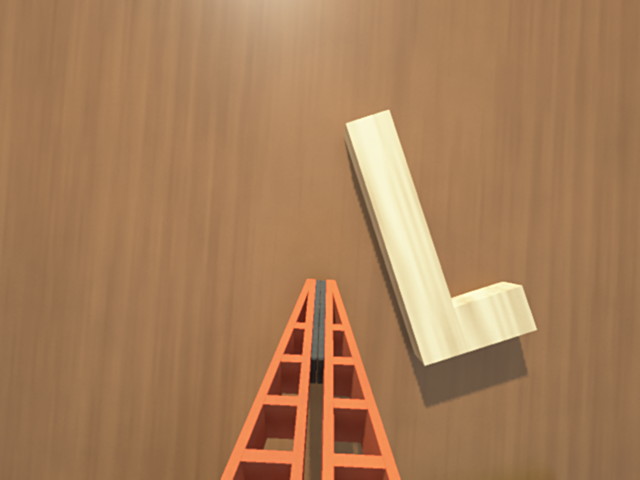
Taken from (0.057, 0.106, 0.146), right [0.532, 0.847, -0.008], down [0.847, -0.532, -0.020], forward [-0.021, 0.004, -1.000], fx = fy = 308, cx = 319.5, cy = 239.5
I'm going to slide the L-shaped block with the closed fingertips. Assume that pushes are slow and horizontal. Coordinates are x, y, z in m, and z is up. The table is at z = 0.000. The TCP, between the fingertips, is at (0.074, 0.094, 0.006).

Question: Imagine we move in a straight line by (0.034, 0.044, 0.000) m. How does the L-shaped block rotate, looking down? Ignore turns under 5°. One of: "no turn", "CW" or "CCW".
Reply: CCW

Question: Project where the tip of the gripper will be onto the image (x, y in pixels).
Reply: (442, 303)

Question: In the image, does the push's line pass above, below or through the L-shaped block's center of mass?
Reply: Below it
